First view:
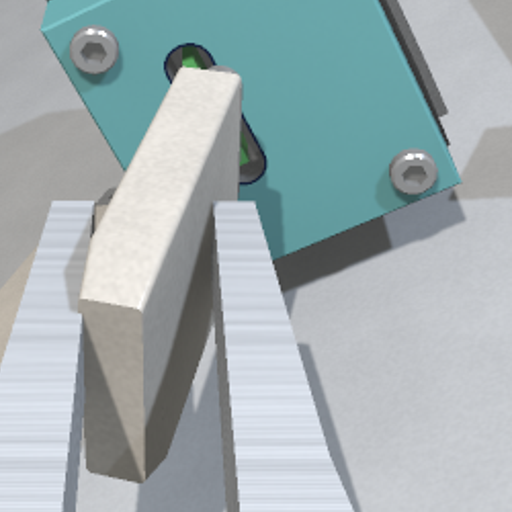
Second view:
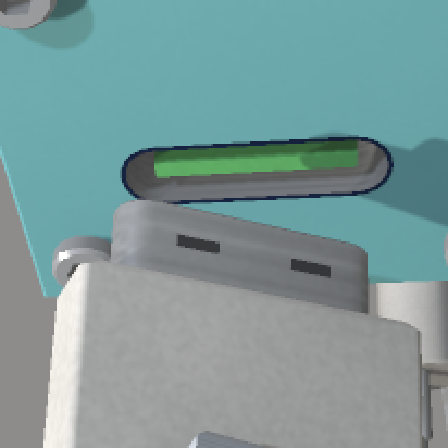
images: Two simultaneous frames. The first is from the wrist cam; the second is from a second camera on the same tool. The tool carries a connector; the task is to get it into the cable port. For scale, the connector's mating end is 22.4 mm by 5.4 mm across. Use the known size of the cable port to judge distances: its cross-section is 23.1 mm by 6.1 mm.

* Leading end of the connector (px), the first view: (221, 137)
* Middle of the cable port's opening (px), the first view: (216, 116)
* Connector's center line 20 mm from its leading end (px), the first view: (183, 226)
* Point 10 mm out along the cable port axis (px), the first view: (218, 150)
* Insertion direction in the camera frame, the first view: [0.02, -0.41, 0.91]
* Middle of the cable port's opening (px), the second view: (255, 171)
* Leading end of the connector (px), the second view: (243, 235)
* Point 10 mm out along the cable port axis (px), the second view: (253, 254)
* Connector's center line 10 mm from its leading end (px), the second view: (240, 344)
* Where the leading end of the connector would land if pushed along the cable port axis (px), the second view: (246, 165)
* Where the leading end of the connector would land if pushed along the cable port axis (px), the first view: (219, 109)
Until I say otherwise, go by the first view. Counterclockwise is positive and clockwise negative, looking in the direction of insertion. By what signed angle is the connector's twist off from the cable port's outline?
-28°
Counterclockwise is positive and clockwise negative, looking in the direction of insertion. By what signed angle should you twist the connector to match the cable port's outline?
+28°
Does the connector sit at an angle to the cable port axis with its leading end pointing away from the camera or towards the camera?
Towards
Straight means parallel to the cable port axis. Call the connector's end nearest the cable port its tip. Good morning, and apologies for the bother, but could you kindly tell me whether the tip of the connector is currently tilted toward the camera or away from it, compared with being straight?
Toward
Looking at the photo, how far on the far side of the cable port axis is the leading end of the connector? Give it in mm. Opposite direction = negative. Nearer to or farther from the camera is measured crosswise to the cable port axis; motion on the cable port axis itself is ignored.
-1.0
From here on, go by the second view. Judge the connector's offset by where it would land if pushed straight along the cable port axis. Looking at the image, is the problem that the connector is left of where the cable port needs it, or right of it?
It's left of it.
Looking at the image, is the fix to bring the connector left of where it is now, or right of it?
The fix is to bring it right.
